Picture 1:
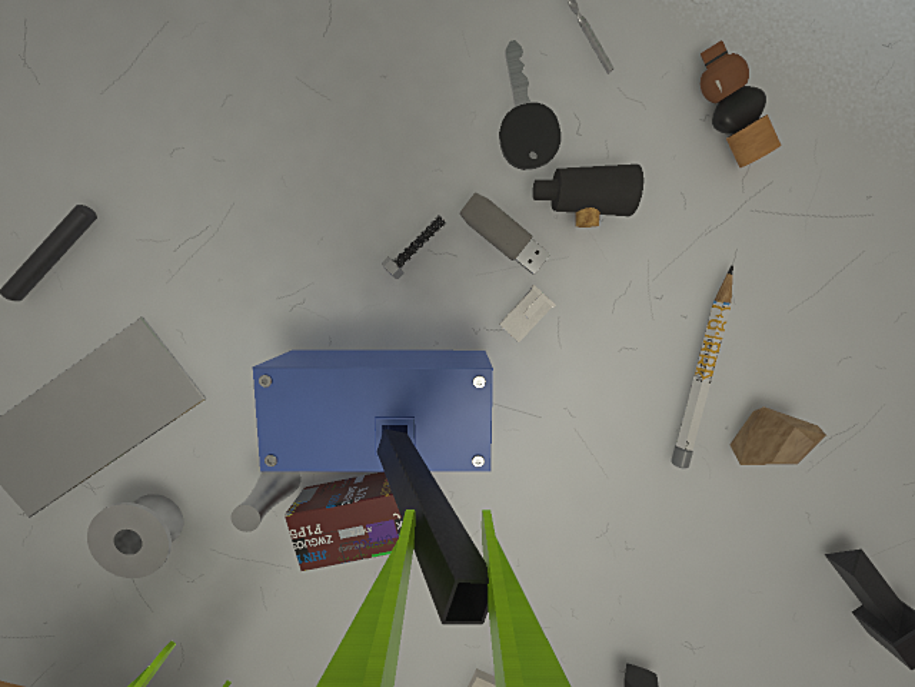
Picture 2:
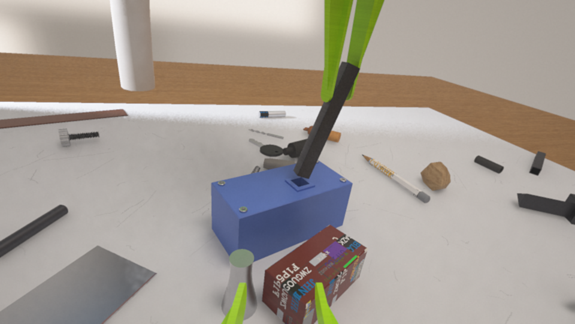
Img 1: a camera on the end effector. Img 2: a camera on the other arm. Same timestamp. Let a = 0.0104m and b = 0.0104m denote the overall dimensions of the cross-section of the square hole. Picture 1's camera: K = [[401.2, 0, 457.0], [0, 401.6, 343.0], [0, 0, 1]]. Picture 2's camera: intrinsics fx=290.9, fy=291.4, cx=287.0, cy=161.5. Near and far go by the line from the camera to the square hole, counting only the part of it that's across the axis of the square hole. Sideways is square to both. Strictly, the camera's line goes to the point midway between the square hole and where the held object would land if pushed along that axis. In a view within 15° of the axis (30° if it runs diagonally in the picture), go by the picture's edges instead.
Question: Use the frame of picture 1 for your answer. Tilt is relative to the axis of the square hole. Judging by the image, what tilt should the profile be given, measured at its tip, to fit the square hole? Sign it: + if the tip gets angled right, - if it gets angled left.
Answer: 19°

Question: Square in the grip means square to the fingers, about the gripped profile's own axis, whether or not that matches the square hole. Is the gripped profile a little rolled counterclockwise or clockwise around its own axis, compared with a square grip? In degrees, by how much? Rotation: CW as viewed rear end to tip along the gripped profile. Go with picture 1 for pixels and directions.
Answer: clockwise, 19 degrees

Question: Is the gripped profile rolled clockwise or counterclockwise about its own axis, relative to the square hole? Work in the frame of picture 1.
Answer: clockwise

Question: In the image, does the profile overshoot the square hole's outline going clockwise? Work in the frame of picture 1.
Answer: Yes.

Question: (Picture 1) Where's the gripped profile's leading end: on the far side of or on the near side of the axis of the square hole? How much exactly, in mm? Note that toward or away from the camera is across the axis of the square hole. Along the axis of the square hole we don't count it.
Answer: near side, 0.1 mm
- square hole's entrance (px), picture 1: (394, 437)
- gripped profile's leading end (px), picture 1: (392, 443)
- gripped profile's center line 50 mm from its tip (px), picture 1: (427, 514)
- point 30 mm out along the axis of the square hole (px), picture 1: (381, 472)
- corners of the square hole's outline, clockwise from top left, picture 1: (381, 425), (407, 425), (407, 449), (382, 449)
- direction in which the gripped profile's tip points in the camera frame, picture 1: [-0.34, -0.16, 0.92]
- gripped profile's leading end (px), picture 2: (301, 174)
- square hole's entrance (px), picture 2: (300, 181)
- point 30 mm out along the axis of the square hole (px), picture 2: (305, 144)
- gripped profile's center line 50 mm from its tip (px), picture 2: (330, 110)
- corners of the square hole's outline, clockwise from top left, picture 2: (290, 180), (301, 177), (309, 183), (298, 187)
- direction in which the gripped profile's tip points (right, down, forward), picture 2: [-0.39, 0.89, 0.26]
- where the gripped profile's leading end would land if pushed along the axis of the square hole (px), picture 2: (299, 181)
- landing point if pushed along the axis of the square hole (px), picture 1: (394, 437)
